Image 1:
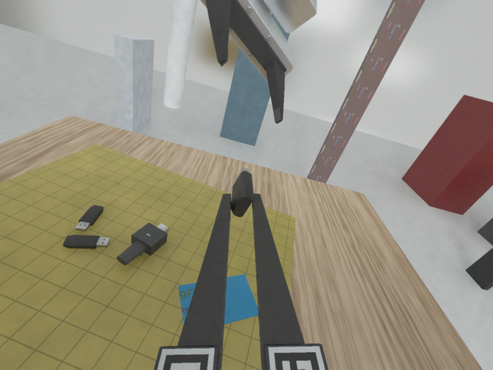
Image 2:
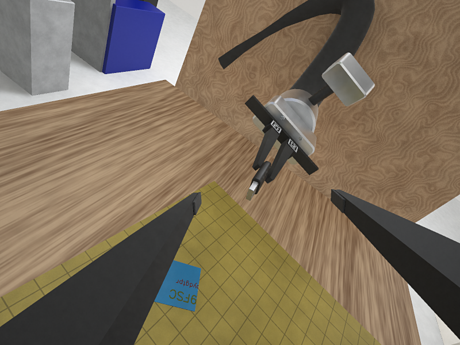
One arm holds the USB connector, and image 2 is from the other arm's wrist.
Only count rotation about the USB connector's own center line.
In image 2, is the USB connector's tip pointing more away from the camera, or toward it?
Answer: Toward

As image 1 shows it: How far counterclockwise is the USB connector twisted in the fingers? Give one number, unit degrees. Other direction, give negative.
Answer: -29

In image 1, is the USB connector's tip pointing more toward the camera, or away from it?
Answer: Away

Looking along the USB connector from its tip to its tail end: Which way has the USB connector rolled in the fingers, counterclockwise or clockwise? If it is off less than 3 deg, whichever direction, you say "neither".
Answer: Counterclockwise

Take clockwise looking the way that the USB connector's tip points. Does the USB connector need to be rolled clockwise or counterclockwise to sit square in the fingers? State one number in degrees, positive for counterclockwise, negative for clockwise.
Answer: 29
